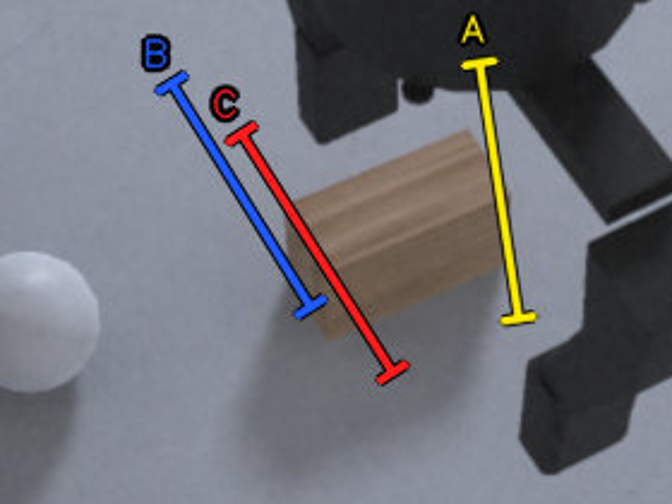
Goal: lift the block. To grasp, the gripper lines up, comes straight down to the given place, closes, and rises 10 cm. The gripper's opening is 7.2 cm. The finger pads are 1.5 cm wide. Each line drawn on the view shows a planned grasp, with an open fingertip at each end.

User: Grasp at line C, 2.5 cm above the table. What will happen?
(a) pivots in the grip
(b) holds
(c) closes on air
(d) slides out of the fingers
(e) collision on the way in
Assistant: b
